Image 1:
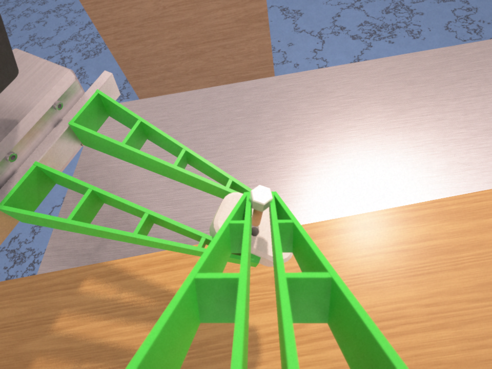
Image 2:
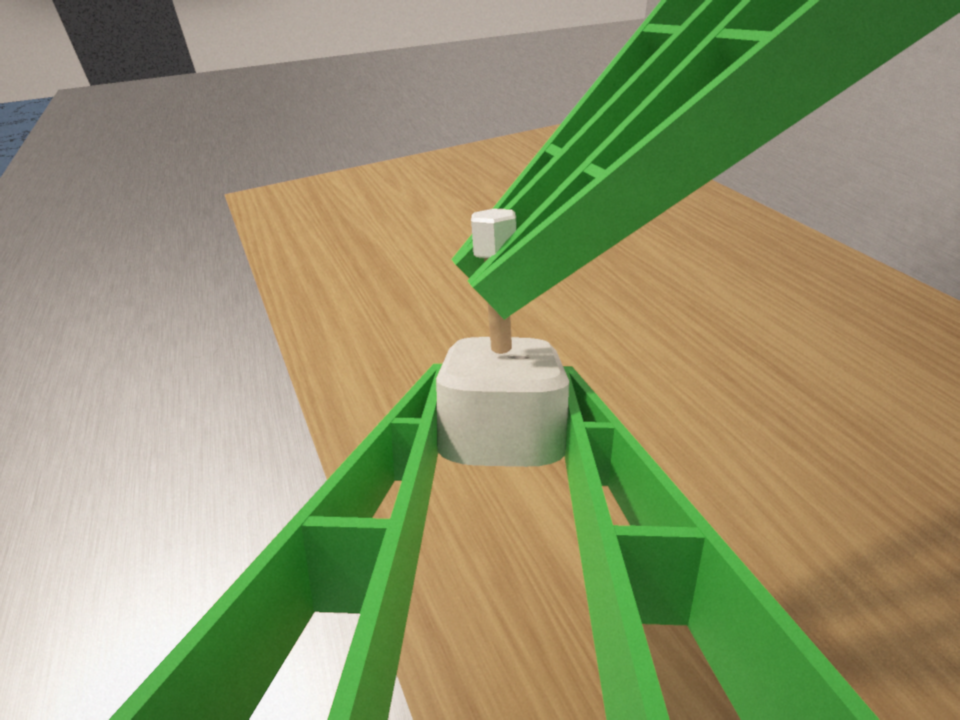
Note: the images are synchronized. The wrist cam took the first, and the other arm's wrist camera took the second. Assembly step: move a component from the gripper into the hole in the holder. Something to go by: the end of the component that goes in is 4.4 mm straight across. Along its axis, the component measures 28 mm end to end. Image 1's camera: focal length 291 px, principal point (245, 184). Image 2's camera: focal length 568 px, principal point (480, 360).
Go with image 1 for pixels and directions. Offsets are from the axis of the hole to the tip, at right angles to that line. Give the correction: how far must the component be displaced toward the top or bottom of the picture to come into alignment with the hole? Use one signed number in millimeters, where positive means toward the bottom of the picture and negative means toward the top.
+3.9 mm
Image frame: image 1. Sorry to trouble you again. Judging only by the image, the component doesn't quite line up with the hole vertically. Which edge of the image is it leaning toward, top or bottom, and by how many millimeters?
Top, 3.9 mm
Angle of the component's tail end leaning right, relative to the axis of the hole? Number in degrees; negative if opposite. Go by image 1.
-11
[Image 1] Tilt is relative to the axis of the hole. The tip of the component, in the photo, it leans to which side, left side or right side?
right
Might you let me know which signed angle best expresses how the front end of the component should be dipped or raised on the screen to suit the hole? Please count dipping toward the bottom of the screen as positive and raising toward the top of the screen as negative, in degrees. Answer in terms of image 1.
-9°
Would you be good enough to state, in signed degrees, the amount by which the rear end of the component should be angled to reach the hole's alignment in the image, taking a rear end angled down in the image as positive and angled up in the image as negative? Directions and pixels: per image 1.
+9°
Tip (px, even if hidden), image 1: (255, 222)
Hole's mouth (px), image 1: (254, 231)
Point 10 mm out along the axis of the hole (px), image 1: (260, 226)
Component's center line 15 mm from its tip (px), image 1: (258, 208)
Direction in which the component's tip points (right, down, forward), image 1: [-0.06, 0.52, 0.85]
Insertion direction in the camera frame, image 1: [-0.26, 0.36, 0.89]
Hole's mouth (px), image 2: (518, 356)
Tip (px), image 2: (501, 350)
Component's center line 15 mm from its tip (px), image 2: (497, 281)
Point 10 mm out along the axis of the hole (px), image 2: (519, 309)
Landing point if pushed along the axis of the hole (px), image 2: (501, 357)
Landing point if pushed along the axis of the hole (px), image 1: (254, 223)
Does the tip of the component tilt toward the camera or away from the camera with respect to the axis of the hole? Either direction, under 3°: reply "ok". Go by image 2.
Away
